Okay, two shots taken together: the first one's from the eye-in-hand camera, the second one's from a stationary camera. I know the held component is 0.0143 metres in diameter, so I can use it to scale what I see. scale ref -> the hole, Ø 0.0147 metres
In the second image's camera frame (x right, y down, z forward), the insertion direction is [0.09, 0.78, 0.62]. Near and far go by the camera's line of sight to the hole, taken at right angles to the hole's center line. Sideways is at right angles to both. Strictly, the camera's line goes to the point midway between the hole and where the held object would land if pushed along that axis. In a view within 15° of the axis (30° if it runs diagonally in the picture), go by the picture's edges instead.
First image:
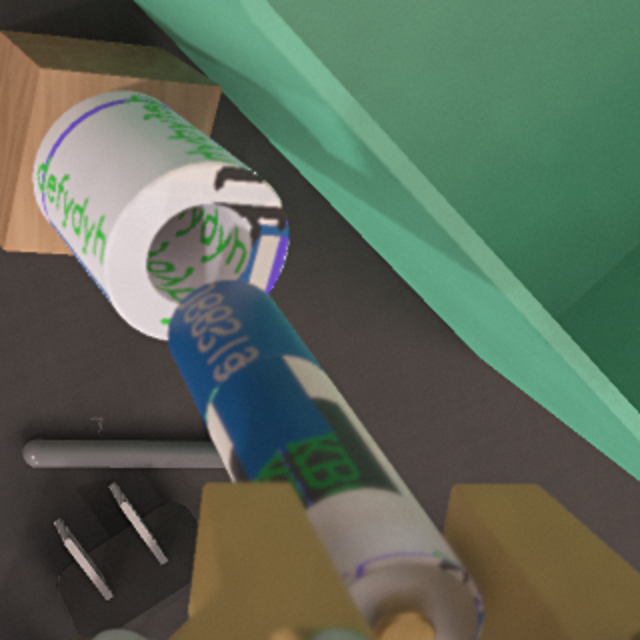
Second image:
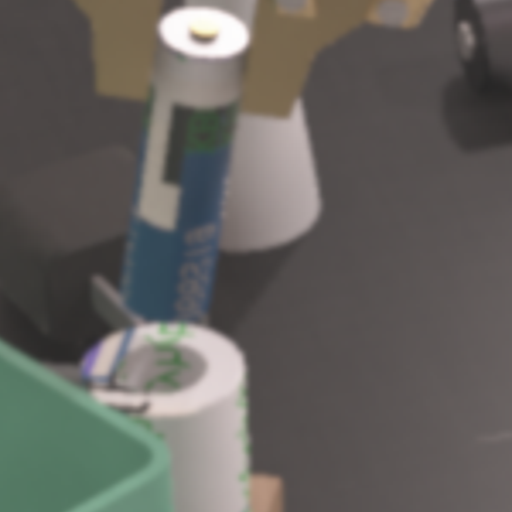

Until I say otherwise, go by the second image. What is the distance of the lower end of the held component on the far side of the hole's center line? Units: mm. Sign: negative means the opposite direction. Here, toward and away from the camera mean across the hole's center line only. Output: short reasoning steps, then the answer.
The second image: tip at (164, 300), hole at (162, 368)
The first image: tip at (223, 329), hole at (198, 255)
Let g be the gap along the axis, d the offset away from the second image's camera, and s the offset to the right in the second image
s ≈ 1.0 mm
In the second image it looks 10.7 mm out along the axis: 0.82 g + 0.57 d = 10.7
In the first image it looks 4.4 mm across the axis (down is positive): 0.62 d + 0.78 s = 4.4
Solving: g = 9.0 mm, d = 5.8 mm
Answer: 5.8
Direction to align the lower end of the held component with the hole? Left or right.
Left
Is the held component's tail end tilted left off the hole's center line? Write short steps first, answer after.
Tip at (164, 300)
50 mm back along its center line: (204, 32)
If it were straight, that would be at (147, 27)
The difference has a component of 55.9 px right
At about 6.58 px/mm, that's 55.9 / 6.58 = 8.5 mm
Its tail end leans asin(8.5 / 50) = 10° that way, so its tip points left
Answer: No
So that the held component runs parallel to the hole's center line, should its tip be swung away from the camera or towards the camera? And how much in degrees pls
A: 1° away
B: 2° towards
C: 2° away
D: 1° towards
B
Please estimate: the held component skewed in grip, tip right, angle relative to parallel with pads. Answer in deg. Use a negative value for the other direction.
0
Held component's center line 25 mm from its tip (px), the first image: (293, 448)
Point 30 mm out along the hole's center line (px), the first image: (322, 378)
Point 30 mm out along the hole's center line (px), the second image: (152, 209)
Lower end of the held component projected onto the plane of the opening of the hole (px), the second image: (166, 347)
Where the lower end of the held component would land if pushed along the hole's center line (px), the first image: (192, 295)
